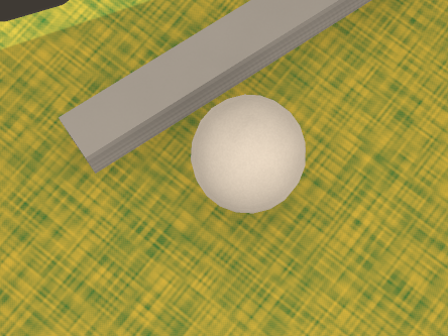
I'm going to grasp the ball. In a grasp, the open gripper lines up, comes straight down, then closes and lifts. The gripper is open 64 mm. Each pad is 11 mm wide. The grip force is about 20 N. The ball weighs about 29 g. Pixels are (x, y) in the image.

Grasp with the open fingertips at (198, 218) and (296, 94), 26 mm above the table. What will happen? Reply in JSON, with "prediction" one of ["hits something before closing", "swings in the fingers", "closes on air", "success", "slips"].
{"prediction": "success"}
